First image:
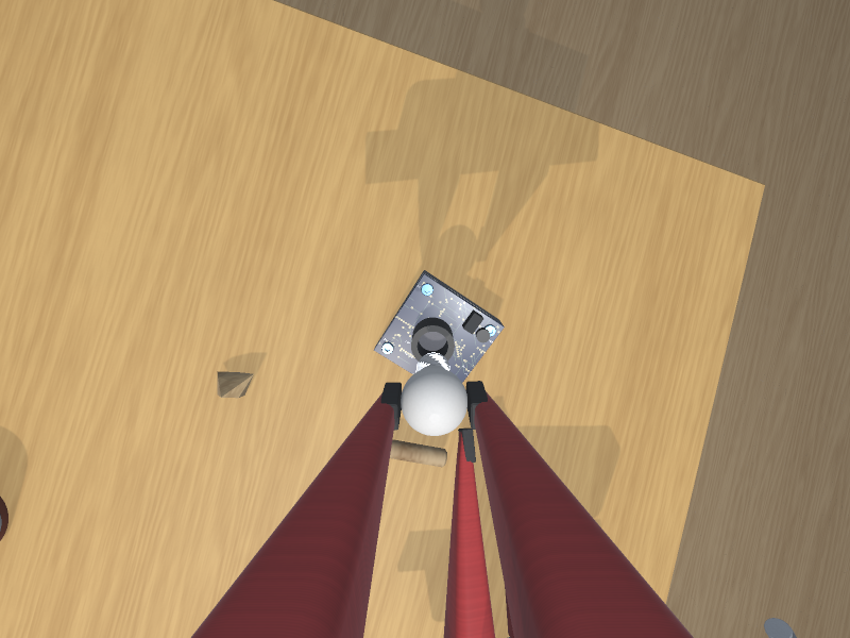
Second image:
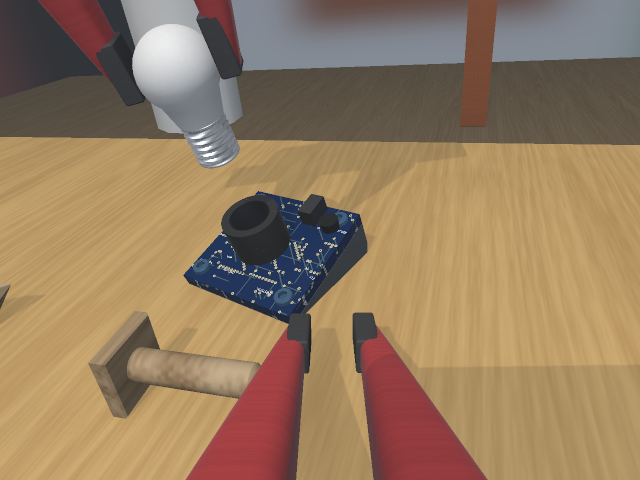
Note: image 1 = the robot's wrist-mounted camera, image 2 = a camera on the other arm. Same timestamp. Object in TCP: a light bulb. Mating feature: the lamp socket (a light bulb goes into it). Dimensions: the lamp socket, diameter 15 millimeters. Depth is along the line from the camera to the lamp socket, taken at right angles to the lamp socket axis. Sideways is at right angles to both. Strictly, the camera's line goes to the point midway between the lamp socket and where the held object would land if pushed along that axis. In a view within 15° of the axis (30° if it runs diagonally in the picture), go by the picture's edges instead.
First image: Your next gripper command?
It's lined up and straight, so guide it straight in.
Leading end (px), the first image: (433, 367)
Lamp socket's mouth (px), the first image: (432, 346)
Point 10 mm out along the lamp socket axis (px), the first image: (432, 353)
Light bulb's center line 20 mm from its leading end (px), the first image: (433, 389)
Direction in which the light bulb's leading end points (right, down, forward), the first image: [0.01, -0.26, 0.96]
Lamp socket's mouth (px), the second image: (249, 215)
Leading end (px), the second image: (219, 155)
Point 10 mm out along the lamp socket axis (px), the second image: (238, 193)
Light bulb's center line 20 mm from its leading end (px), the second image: (191, 98)
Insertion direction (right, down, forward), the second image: [0.25, 0.69, 0.68]
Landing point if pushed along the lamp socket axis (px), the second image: (249, 215)
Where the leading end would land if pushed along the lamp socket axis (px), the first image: (432, 346)
